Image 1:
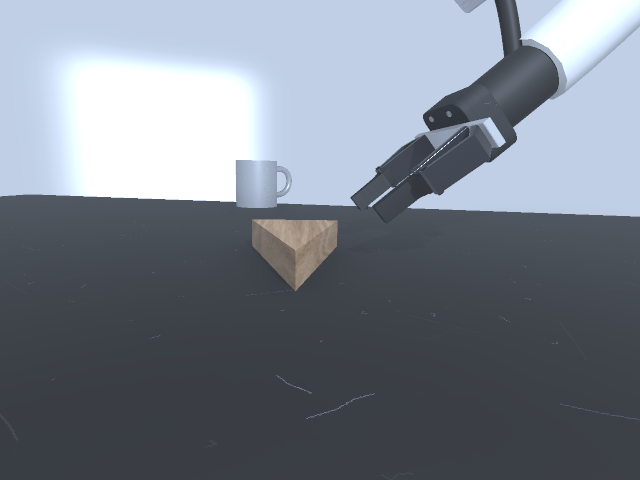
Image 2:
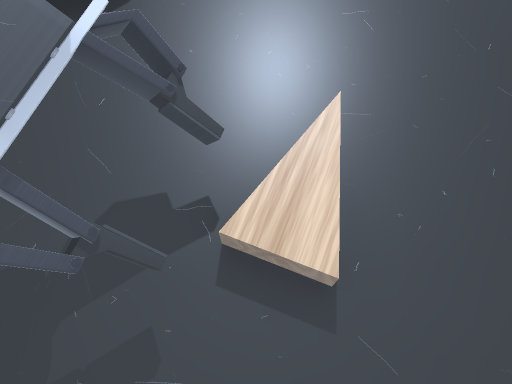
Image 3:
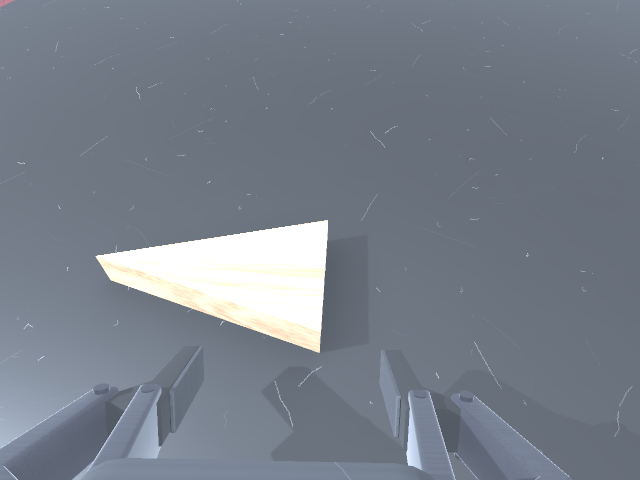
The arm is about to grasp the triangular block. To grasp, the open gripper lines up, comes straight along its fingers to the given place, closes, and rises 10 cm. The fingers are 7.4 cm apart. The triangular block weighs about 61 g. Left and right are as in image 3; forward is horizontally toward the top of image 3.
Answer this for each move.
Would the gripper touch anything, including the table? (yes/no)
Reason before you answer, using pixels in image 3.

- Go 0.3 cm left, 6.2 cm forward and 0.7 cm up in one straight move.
Path of the gripper's tip: (292, 365) to (291, 241)
Height above the table: 3.4 cm to 4.0 cm
Nothing is in the way.
Answer: no
